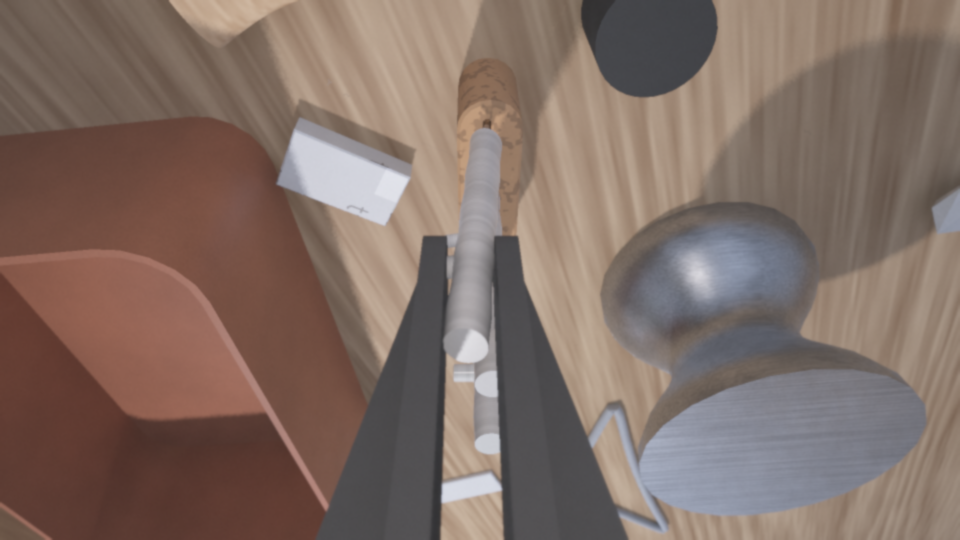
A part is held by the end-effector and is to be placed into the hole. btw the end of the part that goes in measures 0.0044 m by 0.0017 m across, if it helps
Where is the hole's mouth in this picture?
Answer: [487, 127]
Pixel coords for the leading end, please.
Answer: [487, 131]
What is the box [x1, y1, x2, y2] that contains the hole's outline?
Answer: [482, 119, 491, 135]
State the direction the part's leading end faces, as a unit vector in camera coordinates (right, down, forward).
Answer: [0.06, -0.67, 0.74]
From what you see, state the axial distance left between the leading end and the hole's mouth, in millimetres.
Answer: 2.7 mm
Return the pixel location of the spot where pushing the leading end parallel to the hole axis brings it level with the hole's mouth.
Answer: [487, 126]
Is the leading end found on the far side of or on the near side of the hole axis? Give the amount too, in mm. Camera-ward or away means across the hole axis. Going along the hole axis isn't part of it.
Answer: Near side, 0.3 mm
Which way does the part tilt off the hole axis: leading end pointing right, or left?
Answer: Right
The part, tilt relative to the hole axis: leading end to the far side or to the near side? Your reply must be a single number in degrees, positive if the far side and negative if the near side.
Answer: 0.4
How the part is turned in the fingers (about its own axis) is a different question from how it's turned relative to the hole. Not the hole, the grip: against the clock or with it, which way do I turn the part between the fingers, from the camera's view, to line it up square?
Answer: with
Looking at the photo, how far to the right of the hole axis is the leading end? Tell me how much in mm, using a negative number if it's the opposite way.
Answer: 0.0
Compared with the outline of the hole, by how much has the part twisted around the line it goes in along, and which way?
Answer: Anticlockwise, 12.7°.
